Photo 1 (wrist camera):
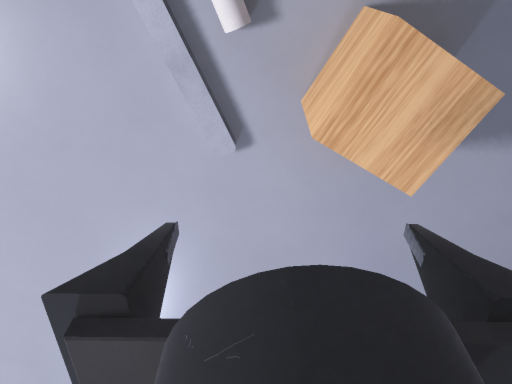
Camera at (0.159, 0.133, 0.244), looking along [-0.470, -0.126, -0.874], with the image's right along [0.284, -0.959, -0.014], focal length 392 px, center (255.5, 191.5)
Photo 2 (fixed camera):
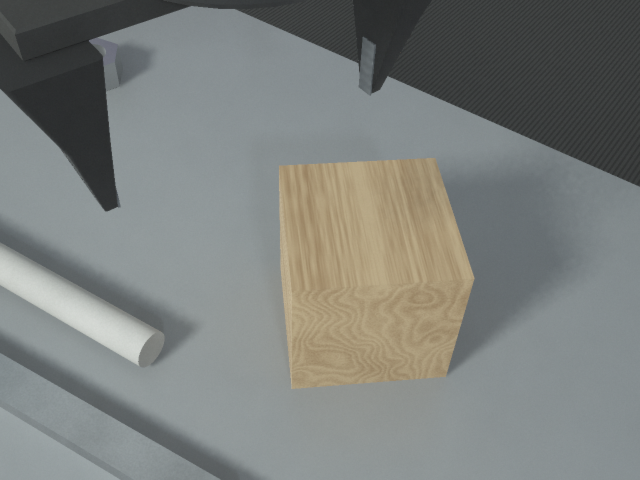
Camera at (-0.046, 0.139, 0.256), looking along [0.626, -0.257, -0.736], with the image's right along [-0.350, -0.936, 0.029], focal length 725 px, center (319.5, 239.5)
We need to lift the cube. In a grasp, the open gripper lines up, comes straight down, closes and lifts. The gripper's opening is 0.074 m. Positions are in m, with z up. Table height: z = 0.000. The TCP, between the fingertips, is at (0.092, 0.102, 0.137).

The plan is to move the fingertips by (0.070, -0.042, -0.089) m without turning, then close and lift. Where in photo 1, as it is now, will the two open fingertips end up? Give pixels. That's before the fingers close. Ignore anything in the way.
(333, 17) and (497, 17)

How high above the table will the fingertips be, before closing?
0.048 m

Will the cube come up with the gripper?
No

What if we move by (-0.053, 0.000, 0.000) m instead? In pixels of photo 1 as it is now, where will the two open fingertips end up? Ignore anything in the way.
(153, 335) and (342, 337)

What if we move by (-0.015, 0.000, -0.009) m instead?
(175, 245) and (378, 247)

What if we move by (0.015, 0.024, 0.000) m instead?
(111, 170) and (355, 171)

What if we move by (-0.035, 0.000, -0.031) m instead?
(176, 249) and (345, 251)

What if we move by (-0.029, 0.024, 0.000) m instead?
(95, 275) and (304, 277)

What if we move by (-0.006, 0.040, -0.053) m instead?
(108, 148) and (276, 149)

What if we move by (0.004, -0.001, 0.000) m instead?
(185, 218) and (414, 220)
